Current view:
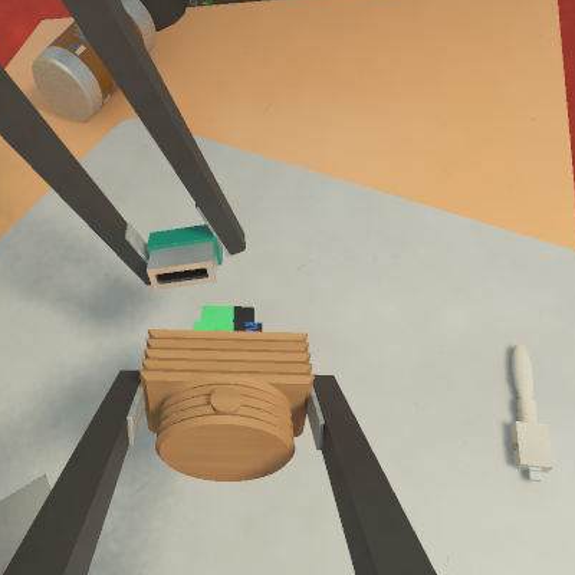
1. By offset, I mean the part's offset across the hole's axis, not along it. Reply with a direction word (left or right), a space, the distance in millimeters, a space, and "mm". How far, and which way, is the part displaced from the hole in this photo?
right 17 mm

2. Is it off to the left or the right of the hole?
right

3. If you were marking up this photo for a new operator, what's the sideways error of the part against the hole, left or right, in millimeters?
Right, 17 mm

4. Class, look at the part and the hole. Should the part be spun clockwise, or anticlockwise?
anticlockwise

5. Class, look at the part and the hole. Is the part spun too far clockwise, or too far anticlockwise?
clockwise

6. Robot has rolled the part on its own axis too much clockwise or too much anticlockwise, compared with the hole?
clockwise
